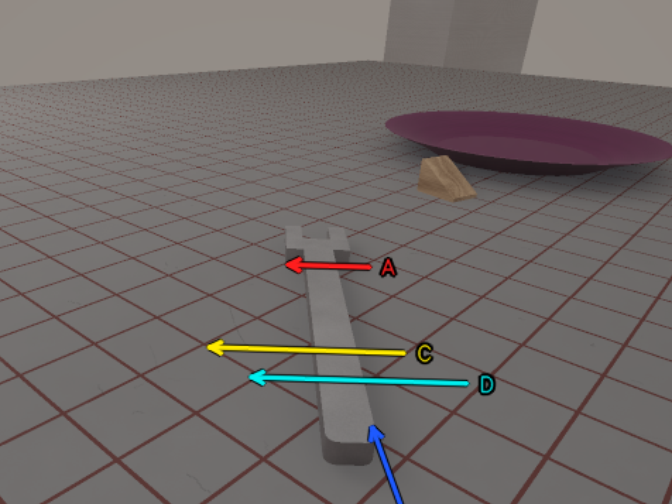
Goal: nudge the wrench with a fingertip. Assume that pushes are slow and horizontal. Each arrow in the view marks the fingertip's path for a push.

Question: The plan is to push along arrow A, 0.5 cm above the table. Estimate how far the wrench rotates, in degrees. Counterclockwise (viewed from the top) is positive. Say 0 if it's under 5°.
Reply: 20
